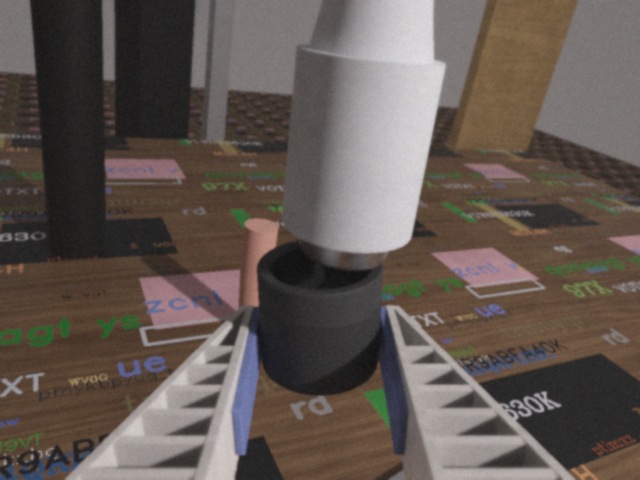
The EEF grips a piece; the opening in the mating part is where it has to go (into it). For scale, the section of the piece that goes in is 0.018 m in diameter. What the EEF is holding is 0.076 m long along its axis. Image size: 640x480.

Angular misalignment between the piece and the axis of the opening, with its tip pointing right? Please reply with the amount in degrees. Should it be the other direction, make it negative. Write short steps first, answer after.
Tip at [342, 250]
30 mm back along its center line: [364, 101]
If it were straight, that would be at [345, 100]
The difference has a component of 18.3 px right
At about 5.54 px/mm, that's 18.3 / 5.54 = 3.3 mm
Its tail end leans asin(3.3 / 30) = 6° that way, so its tip points left
Answer: -6
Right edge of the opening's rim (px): [368, 263]
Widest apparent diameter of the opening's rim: 98 px
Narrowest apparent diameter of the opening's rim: 44 px
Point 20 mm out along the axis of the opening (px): [319, 171]
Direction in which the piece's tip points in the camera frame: [-0.11, 0.91, 0.41]
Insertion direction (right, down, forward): [0.00, 0.91, 0.41]
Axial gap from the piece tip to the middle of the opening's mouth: 3.5 mm
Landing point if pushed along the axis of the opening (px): [342, 266]
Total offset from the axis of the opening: 4.8 mm
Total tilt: 6°
